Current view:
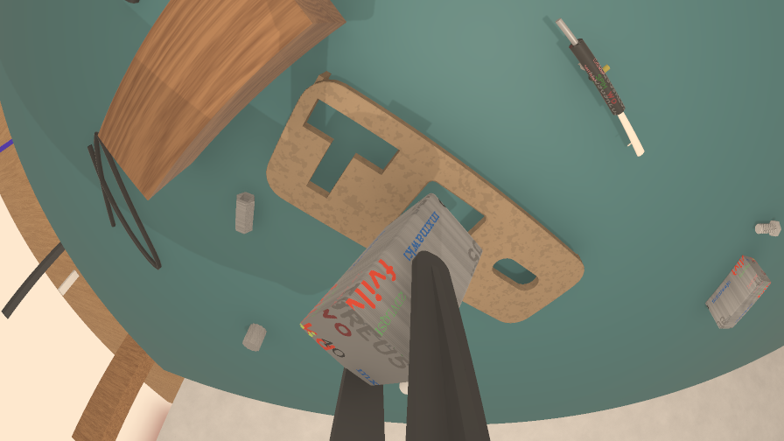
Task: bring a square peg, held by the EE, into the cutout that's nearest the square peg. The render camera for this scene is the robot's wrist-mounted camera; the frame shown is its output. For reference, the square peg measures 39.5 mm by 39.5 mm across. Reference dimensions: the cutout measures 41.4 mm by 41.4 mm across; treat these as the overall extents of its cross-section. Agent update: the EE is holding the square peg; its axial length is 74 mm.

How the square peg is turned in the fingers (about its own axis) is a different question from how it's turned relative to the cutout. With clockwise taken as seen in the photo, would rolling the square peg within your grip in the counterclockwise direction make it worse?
No

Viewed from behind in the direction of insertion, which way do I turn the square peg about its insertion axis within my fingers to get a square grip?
Anticlockwise

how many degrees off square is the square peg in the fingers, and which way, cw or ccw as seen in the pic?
14° cw

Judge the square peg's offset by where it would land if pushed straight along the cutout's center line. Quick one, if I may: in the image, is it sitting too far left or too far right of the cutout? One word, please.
left

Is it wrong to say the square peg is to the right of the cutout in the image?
Yes

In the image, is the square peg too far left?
Yes

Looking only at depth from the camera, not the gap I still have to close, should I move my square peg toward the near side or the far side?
Toward the far side.

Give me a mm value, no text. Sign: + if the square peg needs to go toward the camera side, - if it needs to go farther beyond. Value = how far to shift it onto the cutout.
-5.3

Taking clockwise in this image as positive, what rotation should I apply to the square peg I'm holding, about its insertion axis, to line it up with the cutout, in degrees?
-7°

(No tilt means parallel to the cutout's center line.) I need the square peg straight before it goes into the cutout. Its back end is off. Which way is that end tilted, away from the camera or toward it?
Toward the camera.

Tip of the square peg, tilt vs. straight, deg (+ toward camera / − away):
-3°

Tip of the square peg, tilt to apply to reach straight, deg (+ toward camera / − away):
3°

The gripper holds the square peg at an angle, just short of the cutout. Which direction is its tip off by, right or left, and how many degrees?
Right, 20 degrees

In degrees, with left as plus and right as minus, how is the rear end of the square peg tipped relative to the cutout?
+20°
